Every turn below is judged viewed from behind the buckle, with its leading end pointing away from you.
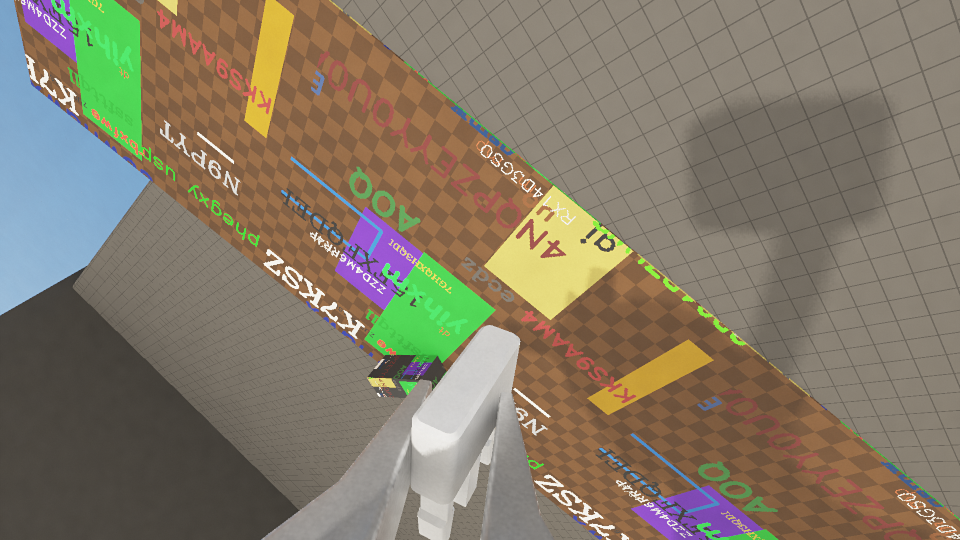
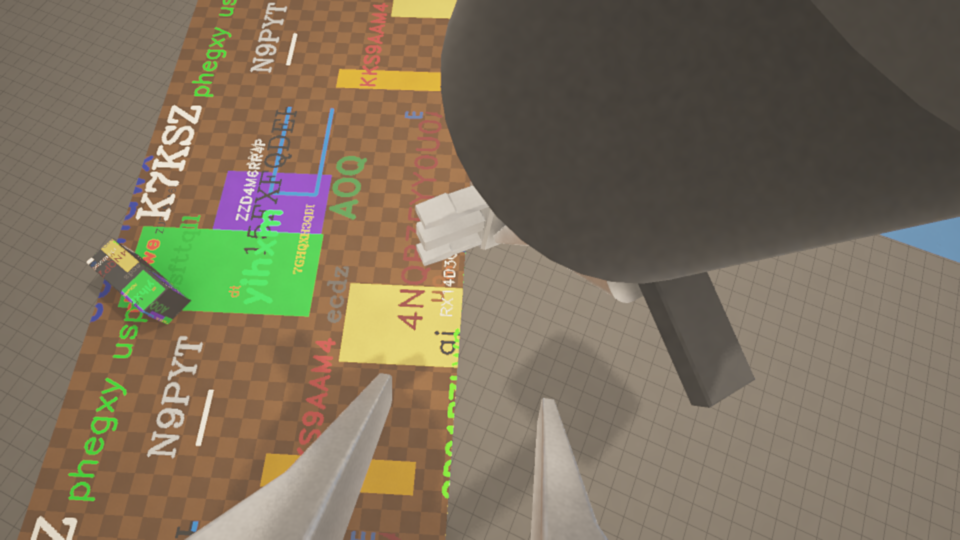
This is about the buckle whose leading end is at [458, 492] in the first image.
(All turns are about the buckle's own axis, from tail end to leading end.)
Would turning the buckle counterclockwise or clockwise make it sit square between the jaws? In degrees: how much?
Counterclockwise, 17°
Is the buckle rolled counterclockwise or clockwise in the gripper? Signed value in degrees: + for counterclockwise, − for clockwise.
-17
